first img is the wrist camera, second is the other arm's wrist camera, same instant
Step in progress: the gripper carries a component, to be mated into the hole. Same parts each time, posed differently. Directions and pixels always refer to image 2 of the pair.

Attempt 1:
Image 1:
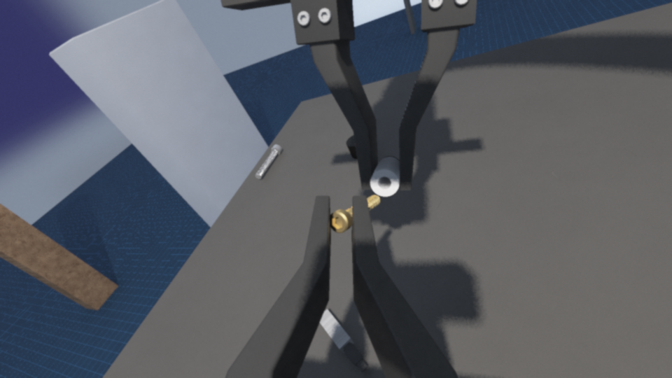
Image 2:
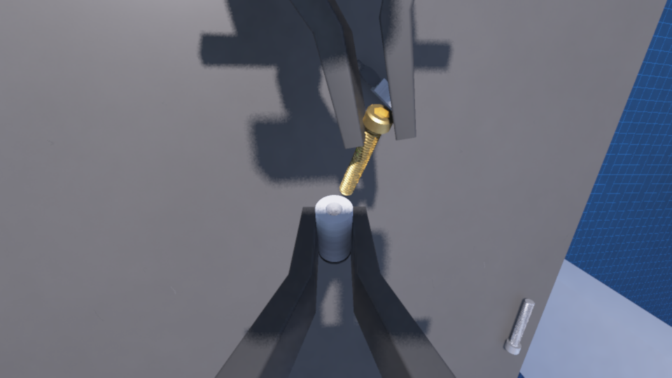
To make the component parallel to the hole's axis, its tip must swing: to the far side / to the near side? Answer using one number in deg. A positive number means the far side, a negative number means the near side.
-7
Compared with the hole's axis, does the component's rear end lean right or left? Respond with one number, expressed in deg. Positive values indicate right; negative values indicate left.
15
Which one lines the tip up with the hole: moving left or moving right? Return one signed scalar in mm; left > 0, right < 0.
4
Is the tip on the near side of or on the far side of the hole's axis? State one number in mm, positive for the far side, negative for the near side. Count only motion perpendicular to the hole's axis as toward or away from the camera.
8
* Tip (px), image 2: (346, 189)

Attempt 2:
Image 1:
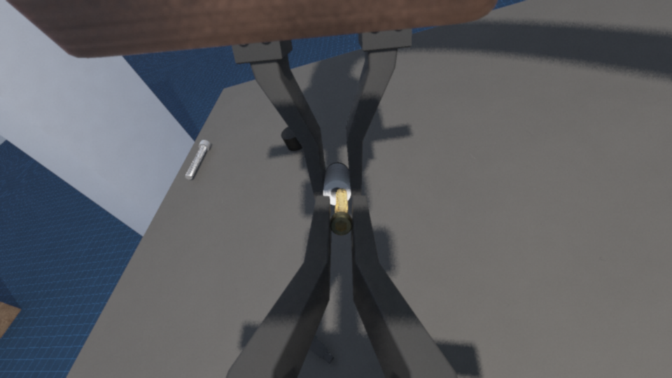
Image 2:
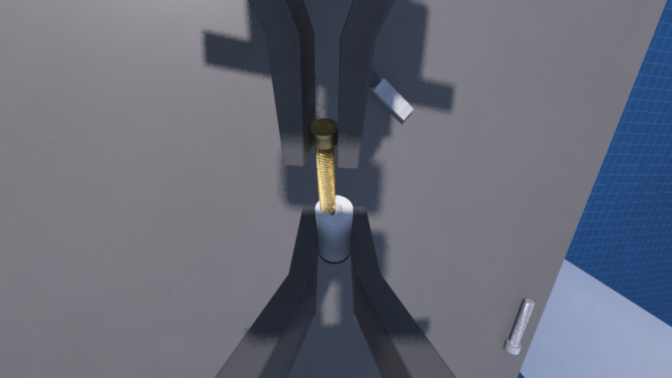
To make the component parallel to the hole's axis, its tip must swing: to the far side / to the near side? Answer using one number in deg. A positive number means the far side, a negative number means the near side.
-6
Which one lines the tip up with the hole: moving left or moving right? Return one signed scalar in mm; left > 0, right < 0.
-2
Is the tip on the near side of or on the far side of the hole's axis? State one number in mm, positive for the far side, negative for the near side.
0
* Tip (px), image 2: (327, 208)

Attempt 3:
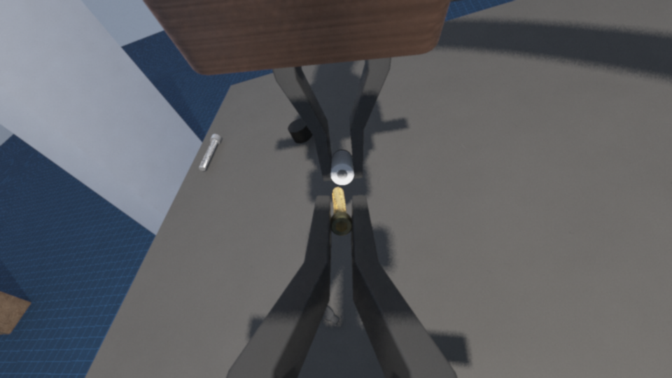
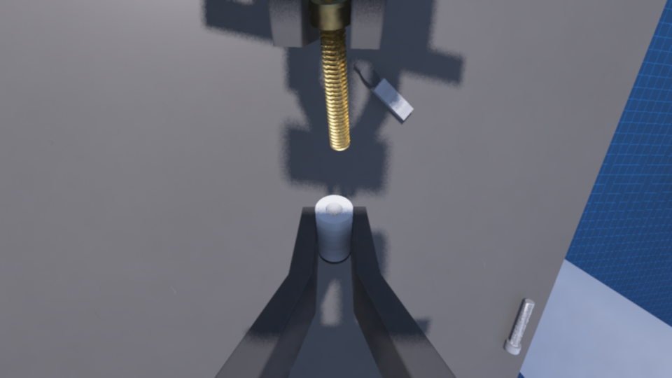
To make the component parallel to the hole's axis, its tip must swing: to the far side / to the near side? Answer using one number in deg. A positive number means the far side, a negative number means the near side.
-5
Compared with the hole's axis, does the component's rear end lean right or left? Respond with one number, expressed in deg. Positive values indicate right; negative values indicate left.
-3
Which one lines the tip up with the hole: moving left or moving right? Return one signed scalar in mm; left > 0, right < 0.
2
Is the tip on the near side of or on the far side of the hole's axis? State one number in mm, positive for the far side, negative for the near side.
-4
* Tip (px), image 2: (339, 144)

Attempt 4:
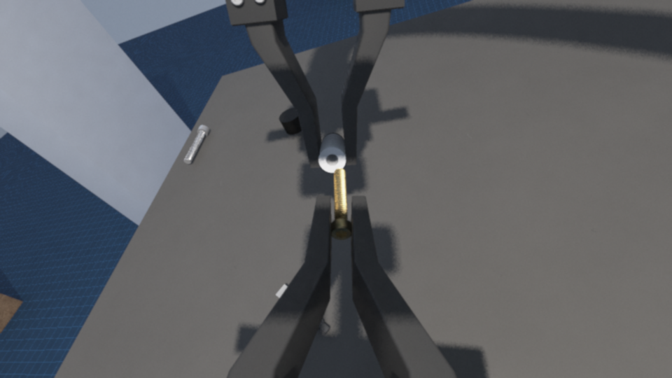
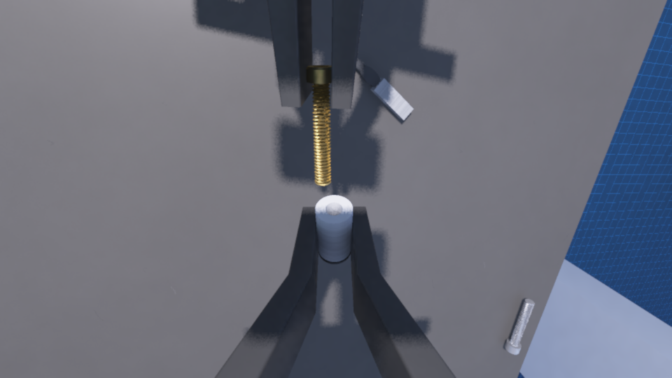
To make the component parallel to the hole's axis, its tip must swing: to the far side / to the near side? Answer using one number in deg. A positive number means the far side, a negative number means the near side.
18
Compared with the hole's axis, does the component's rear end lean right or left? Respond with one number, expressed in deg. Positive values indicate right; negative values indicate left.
1
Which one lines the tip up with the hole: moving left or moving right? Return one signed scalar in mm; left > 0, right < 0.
-3
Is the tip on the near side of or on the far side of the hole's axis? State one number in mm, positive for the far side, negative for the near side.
2
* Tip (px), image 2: (322, 182)

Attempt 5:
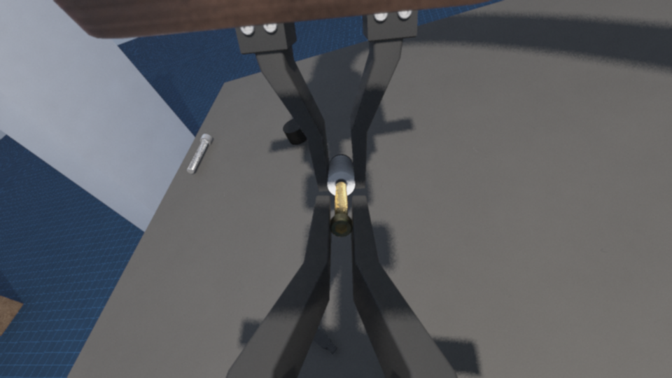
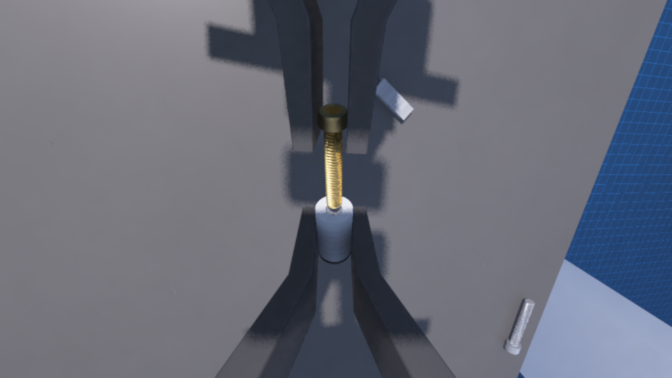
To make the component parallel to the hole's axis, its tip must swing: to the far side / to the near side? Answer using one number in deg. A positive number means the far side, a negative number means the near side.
0
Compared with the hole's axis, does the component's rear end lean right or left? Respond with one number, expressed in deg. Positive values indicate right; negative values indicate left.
0
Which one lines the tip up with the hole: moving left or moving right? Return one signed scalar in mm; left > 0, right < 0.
0
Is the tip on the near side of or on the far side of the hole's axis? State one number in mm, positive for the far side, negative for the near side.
0
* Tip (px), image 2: (334, 203)

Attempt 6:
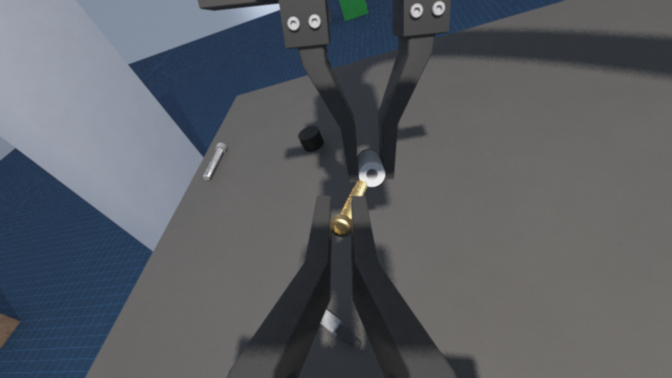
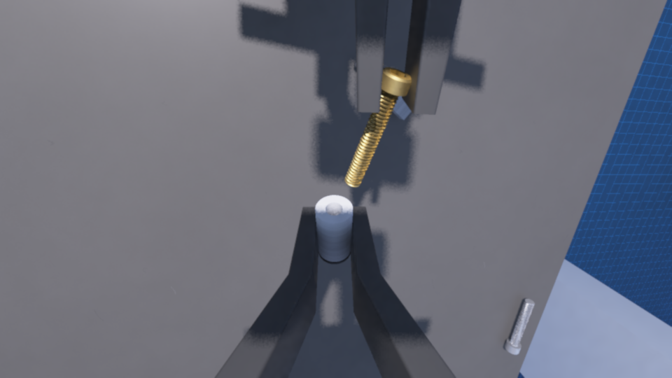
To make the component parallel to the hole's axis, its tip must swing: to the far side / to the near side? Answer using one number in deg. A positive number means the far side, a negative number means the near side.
6
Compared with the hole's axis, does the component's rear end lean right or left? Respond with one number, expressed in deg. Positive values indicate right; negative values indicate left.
17
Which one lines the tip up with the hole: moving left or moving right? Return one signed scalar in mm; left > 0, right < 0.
5
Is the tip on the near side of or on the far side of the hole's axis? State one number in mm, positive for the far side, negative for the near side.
0
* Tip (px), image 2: (352, 182)
